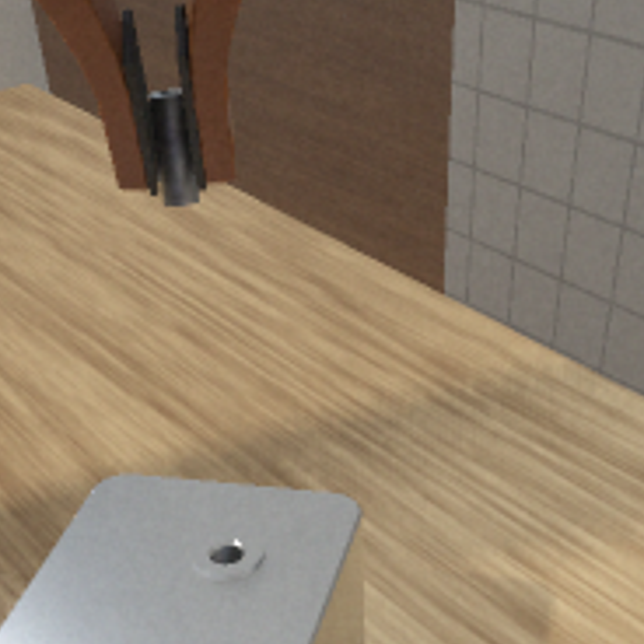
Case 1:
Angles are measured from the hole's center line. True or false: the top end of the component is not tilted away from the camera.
False
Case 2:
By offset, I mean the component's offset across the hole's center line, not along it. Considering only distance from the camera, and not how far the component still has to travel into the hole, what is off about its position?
It is too far from the camera
